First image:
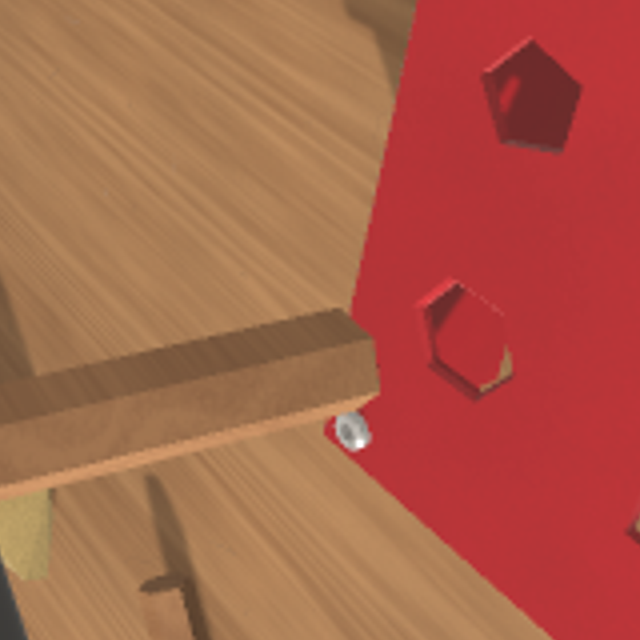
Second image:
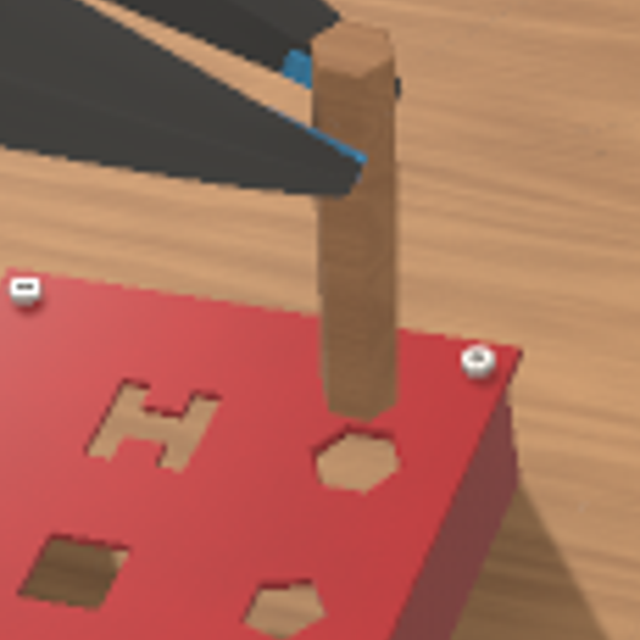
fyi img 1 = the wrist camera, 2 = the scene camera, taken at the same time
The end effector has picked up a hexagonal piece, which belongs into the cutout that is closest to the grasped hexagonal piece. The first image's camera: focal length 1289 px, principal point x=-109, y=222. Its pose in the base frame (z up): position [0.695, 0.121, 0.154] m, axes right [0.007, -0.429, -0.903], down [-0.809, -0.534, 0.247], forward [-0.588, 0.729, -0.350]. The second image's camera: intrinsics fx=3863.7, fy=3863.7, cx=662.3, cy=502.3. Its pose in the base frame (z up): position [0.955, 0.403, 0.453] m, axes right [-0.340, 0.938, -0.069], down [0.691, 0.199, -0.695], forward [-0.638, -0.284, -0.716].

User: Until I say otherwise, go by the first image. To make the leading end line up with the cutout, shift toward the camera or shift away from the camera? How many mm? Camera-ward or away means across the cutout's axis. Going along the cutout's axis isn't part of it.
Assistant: Toward, 1 mm

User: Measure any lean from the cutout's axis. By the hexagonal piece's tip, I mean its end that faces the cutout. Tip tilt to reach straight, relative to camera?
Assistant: 4.0° away from the camera.

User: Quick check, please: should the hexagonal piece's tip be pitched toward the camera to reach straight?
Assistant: No

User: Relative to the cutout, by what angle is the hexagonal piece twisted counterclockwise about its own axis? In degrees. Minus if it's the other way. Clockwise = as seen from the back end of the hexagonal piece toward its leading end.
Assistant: 0.0

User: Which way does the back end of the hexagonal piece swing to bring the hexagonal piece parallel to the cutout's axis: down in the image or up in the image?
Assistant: Down

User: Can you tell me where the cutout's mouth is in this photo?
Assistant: x=461, y=340

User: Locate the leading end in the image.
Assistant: x=349, y=358

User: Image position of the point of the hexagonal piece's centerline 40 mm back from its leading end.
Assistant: x=24, y=436

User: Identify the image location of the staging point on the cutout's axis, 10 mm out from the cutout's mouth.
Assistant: x=395, y=364

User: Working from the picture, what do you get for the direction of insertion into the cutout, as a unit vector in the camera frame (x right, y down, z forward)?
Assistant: [0.90, -0.25, 0.35]

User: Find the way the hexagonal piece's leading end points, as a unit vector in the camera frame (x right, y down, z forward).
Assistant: [0.95, -0.18, 0.26]

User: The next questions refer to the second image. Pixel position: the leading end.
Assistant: x=360, y=394

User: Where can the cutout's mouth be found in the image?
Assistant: x=356, y=457

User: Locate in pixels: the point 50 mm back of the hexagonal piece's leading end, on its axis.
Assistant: x=354, y=145

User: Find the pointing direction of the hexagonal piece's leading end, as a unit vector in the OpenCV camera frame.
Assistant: [-0.04, 0.66, 0.75]

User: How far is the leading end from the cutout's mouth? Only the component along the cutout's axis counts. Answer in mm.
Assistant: 14 mm

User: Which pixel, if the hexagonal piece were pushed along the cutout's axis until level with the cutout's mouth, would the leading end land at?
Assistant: x=372, y=462

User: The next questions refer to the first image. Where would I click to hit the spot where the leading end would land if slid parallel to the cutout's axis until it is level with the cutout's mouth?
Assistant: x=444, y=324

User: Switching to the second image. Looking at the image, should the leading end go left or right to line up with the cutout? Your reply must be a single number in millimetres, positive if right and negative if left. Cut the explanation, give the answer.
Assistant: -2

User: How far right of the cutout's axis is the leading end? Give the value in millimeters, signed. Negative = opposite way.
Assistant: 2
